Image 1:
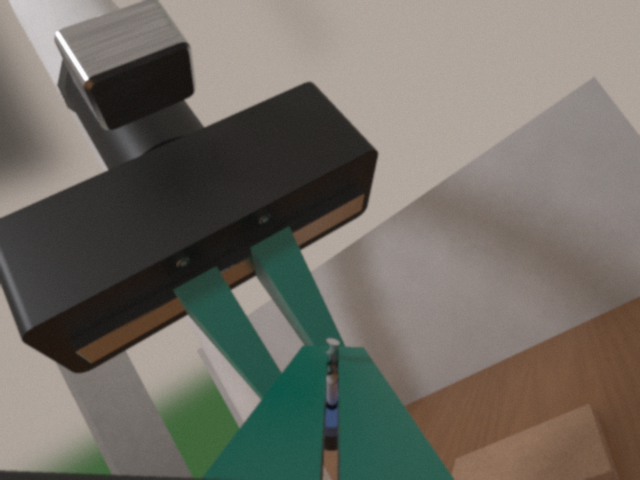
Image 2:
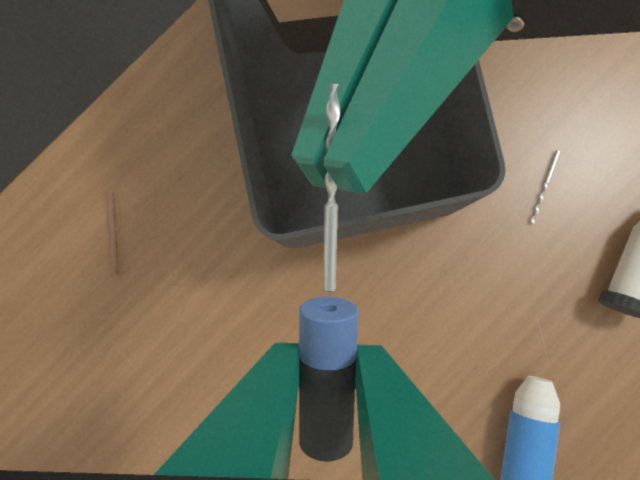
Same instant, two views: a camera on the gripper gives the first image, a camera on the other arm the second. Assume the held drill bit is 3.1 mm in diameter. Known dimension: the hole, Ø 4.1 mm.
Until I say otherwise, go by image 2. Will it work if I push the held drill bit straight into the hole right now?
Yes. It's lined up and straight, so push it straight in.
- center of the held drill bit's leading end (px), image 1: [332, 399]
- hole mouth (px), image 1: [332, 403]
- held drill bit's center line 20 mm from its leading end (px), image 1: [332, 379]
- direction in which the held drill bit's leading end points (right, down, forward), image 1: [0.02, 0.56, 0.83]
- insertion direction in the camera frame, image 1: [0.02, 0.56, 0.83]
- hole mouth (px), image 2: [328, 307]
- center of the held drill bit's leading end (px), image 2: [329, 289]
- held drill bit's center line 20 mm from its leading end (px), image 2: [331, 209]
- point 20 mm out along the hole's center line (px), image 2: [330, 229]
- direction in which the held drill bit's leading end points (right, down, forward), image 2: [-0.01, 0.96, 0.29]
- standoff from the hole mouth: 4.7 mm
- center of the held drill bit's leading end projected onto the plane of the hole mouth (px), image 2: [329, 307]
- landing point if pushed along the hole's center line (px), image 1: [332, 403]
